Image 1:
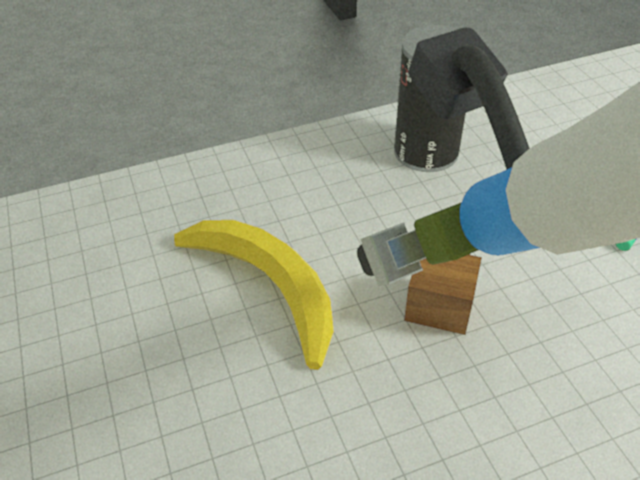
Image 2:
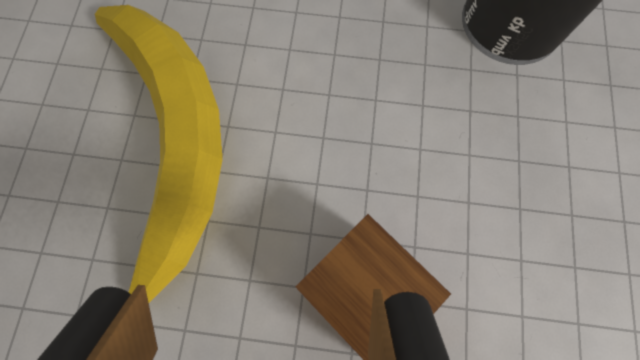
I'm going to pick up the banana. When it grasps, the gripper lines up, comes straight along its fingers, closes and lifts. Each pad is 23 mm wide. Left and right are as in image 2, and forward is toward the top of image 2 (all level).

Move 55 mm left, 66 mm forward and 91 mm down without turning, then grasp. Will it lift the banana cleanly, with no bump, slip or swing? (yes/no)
yes
